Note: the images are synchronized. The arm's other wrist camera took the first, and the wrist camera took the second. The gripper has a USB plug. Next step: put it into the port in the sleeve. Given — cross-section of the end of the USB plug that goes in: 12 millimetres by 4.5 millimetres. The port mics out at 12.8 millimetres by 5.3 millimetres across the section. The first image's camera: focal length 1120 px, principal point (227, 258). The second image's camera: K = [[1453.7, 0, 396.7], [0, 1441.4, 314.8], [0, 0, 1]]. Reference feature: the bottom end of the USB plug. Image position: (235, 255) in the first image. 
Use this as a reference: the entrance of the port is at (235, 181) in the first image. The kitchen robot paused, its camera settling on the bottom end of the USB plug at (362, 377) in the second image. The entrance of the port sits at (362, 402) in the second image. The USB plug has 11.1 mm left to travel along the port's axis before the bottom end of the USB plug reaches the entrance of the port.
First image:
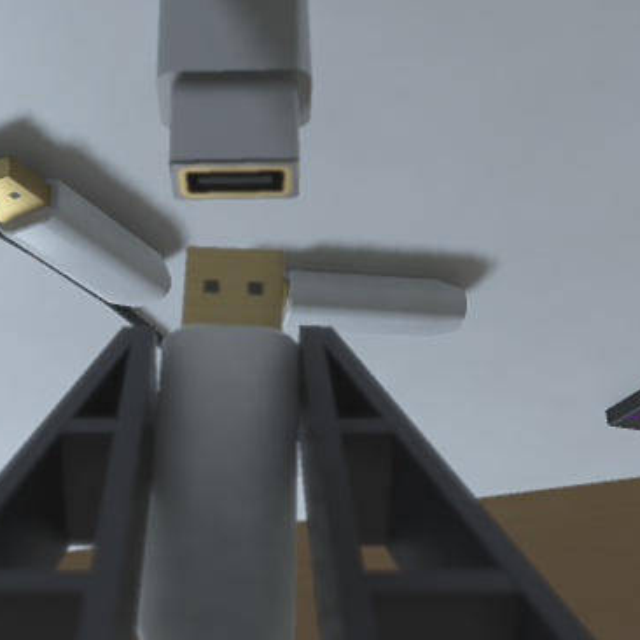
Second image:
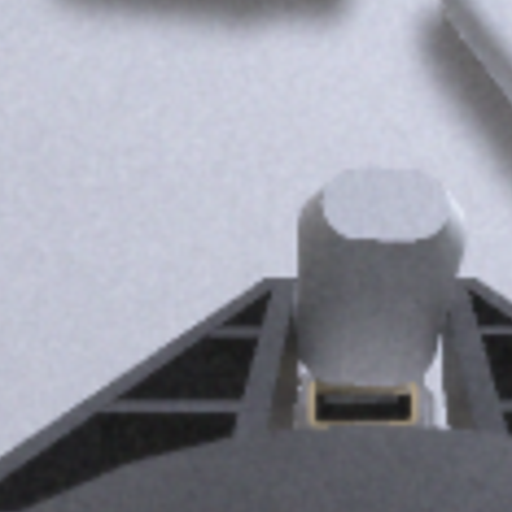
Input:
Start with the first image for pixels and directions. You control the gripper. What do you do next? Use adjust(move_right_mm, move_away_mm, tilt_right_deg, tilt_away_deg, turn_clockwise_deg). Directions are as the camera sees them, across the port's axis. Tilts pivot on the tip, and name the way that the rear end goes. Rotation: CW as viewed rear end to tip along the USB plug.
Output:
adjust(0.0, 0.0, 3, 0, -2)
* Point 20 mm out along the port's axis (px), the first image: (235, 320)
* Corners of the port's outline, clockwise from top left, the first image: (184, 171), (284, 169), (284, 192), (187, 193)
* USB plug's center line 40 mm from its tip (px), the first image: (218, 580)
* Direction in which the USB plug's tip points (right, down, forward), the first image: [0.05, -0.87, 0.50]
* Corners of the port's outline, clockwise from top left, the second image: (314, 385), (410, 382), (411, 420), (315, 423)
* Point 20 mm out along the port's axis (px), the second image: (361, 353)
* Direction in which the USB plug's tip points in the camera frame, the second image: [-0.06, 0.35, 0.93]
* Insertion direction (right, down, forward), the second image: [-0.02, 0.35, 0.94]
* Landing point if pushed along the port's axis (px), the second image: (362, 402)
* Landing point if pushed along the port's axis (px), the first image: (235, 181)
